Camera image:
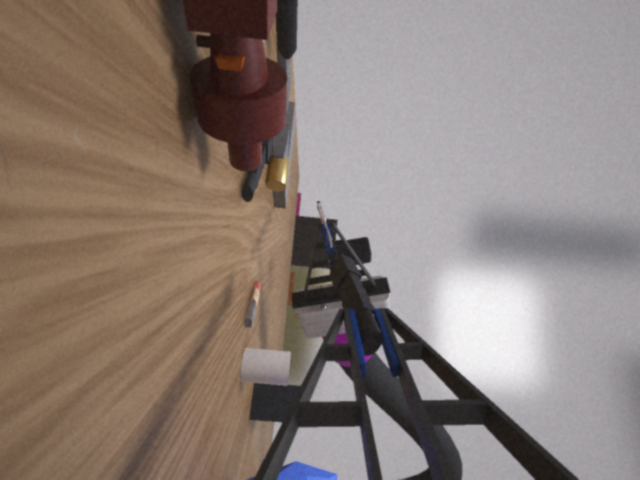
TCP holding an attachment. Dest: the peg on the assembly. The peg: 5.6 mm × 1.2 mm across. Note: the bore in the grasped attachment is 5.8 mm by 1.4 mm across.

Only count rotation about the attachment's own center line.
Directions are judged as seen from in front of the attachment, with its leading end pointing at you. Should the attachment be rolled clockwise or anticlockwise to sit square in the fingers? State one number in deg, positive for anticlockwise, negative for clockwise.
-29
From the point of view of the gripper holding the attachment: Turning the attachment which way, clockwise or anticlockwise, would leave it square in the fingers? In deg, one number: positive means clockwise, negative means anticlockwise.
-29
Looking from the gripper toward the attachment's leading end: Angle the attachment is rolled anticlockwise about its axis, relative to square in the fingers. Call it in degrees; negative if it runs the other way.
-29
